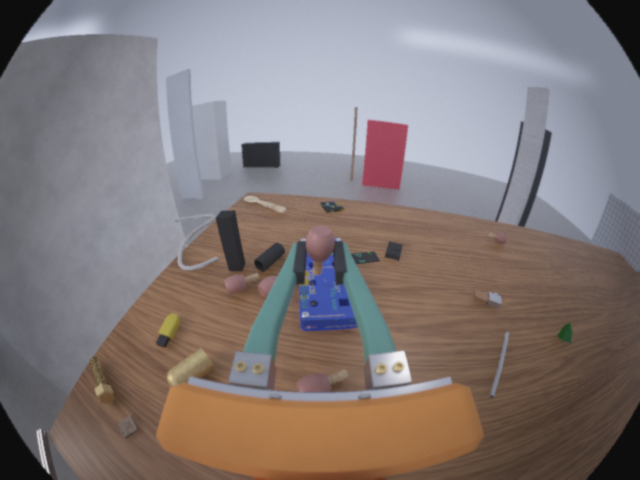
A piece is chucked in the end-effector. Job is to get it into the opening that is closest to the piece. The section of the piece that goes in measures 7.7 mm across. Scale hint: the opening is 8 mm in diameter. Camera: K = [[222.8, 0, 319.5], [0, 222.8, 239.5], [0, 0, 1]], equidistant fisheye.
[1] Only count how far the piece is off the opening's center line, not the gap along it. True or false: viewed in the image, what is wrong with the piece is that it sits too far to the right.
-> True
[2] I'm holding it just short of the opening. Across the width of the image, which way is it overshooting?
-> To the right.
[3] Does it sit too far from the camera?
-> No.
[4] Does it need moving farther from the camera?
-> Yes.
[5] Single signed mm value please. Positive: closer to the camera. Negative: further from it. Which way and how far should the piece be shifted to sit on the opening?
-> -3.6
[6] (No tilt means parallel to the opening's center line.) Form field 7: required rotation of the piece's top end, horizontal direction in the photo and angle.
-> Left, 3.4°
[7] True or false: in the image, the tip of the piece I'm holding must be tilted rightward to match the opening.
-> True
